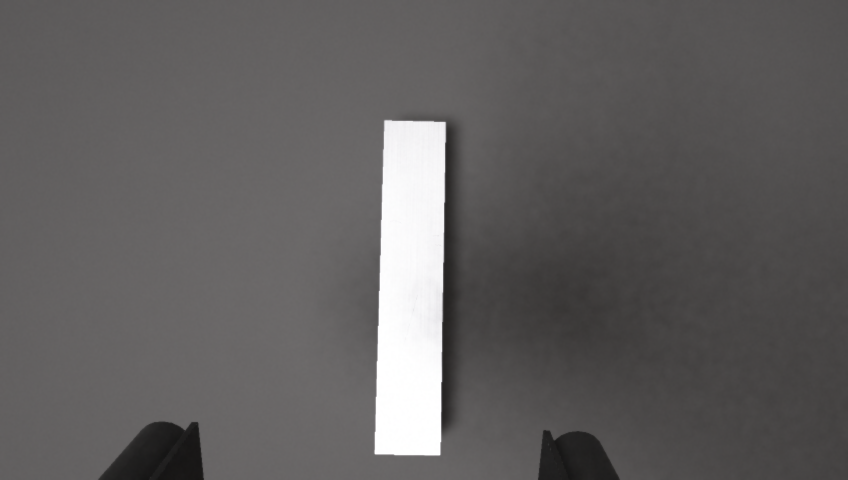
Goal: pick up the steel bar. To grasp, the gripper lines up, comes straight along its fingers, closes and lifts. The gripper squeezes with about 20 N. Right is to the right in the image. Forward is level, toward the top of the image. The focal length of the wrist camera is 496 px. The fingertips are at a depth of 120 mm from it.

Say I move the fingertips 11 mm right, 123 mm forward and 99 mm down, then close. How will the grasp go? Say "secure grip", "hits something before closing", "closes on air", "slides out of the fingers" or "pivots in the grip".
closes on air
